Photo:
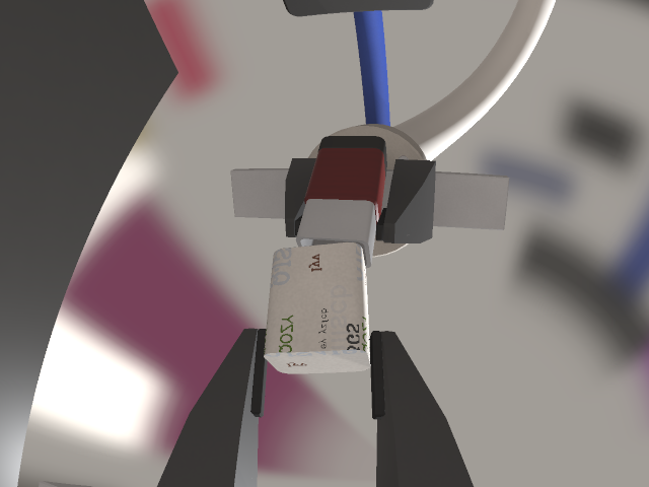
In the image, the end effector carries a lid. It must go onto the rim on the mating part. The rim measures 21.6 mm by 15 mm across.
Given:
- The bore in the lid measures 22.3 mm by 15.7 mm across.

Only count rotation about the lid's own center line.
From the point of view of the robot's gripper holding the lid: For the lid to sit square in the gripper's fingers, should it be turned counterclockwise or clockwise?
clockwise

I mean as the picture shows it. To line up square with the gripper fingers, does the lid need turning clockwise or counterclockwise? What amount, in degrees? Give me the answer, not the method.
clockwise, 11.4 deg
